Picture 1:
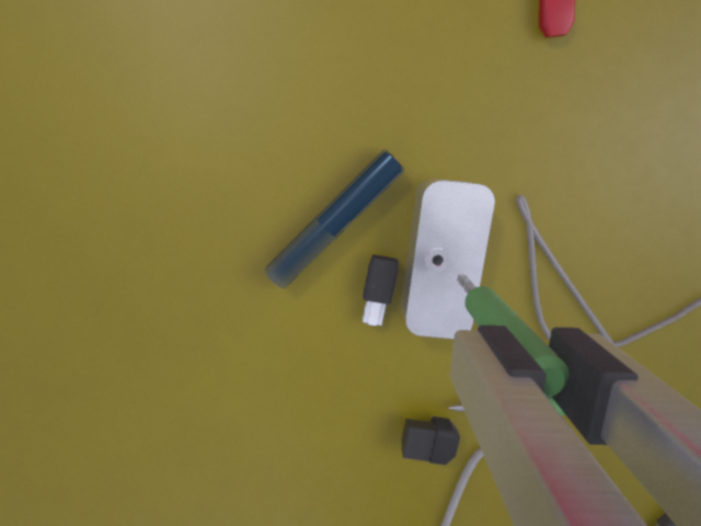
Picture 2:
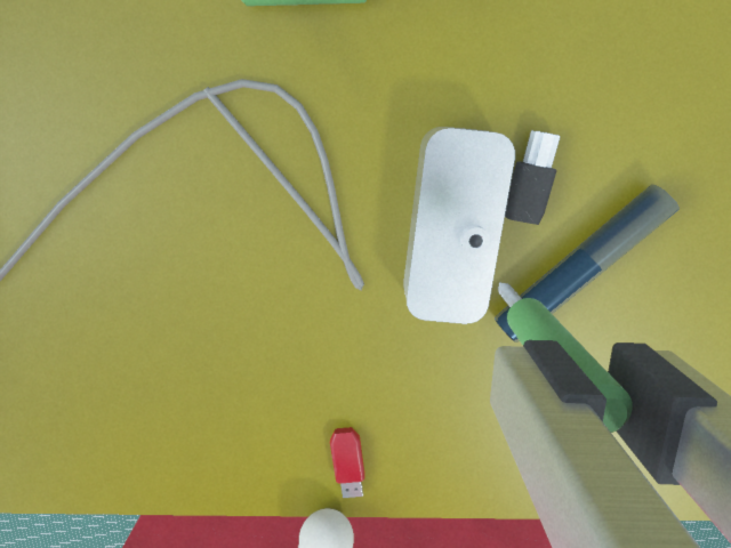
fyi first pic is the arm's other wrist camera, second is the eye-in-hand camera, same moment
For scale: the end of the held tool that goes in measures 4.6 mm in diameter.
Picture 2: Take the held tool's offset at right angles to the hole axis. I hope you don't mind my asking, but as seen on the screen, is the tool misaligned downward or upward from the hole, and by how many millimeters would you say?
Downward, 4.5 mm
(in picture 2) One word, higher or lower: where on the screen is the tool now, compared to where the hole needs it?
lower
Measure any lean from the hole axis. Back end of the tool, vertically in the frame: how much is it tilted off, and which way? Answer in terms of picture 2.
2°, up
